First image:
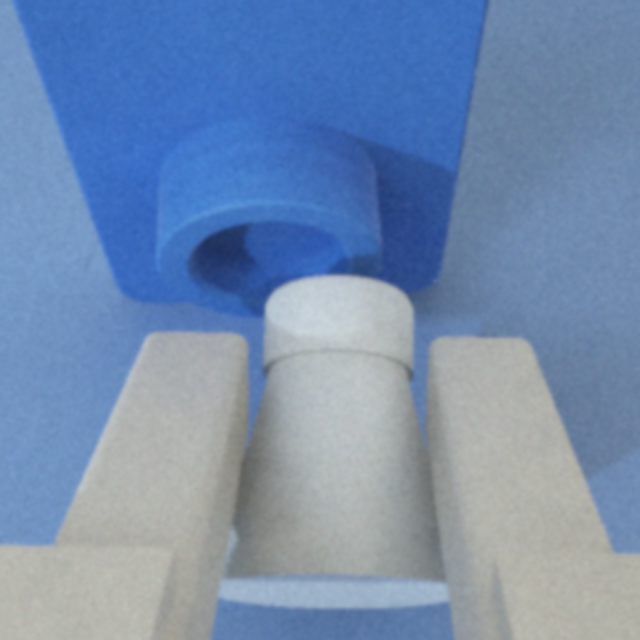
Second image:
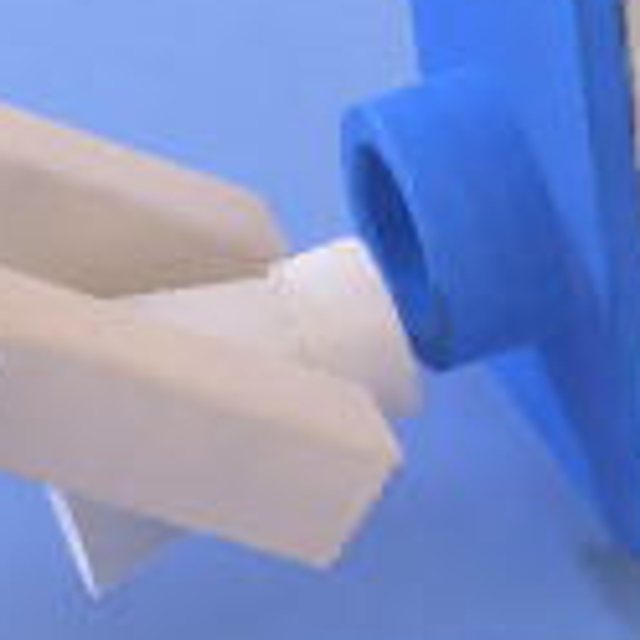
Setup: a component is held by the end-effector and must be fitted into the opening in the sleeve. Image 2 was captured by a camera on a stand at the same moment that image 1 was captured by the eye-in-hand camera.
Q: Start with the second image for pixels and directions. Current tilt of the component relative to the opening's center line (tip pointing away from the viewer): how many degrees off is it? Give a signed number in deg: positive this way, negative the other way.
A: -7
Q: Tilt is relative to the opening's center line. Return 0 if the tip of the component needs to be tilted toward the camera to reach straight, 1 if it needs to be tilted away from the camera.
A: 1
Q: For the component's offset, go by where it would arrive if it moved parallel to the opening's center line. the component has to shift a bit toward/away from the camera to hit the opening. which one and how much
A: away, 5 mm
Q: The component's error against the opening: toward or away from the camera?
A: Toward
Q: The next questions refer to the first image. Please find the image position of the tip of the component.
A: (339, 304)
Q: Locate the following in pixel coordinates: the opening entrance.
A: (270, 266)
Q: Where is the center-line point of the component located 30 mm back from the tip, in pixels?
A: (334, 549)
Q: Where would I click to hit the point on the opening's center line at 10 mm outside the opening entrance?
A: (271, 338)
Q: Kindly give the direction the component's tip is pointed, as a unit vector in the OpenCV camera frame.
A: [0.01, -0.91, 0.41]
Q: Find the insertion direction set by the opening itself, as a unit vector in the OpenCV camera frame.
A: [-0.06, -0.86, 0.50]
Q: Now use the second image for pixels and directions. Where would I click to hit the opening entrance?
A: (392, 239)
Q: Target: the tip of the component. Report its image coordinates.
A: (389, 322)
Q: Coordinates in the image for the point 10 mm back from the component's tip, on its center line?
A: (290, 360)
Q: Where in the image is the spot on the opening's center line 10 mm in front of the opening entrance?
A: (295, 272)
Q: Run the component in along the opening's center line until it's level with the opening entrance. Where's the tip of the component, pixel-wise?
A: (428, 308)
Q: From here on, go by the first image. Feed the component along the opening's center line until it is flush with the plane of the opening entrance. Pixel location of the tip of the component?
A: (337, 276)
